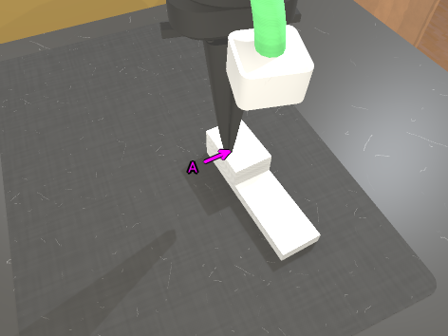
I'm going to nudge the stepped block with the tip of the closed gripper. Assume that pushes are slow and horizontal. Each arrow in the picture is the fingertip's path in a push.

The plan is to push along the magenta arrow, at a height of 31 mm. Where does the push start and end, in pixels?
From [205, 161] to [228, 151]

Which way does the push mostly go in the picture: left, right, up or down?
right

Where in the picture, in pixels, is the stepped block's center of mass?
[248, 172]

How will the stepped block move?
It slides, and turns clockwise by about 10° (seen from above).
